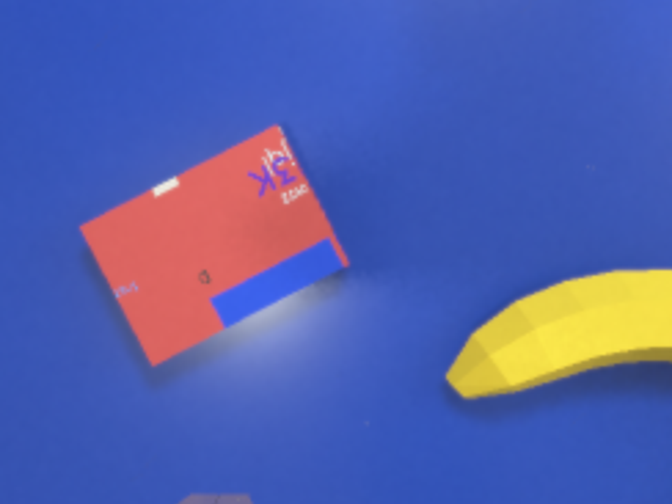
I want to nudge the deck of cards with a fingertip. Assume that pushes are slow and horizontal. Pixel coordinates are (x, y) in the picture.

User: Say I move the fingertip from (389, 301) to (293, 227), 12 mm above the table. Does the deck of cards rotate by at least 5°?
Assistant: Yes.
